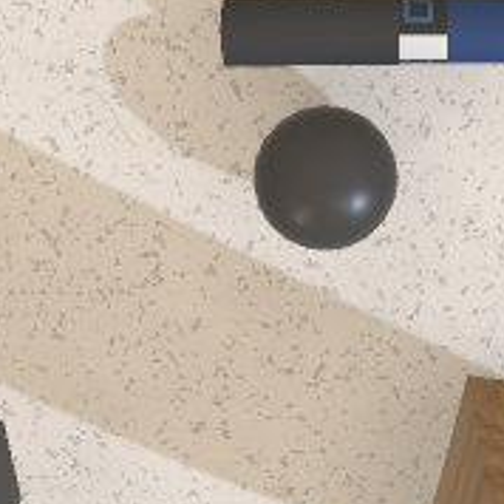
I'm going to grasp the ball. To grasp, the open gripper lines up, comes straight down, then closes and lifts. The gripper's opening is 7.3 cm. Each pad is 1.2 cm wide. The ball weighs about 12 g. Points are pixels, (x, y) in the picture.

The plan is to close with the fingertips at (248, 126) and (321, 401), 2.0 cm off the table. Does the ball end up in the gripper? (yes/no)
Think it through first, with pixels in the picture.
Way in: clear.
The fingers overlap it by 1.2 cm from their tips.
They only catch its edge, so the first finger pushes it aside.
Answer: no
